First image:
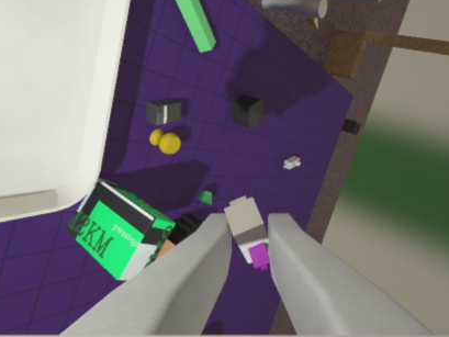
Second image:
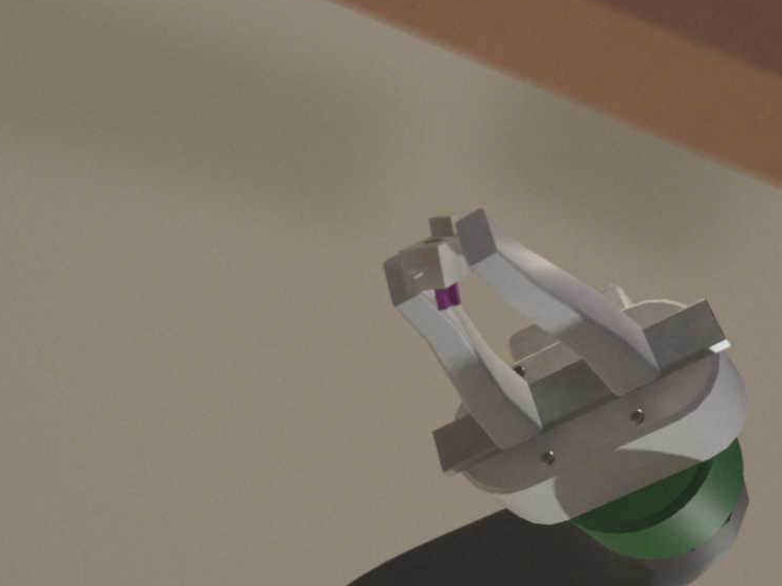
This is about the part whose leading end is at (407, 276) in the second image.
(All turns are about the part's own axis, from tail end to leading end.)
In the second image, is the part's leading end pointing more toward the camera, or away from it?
toward
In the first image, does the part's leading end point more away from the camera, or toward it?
away
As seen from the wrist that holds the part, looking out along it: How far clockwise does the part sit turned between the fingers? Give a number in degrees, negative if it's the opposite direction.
-20
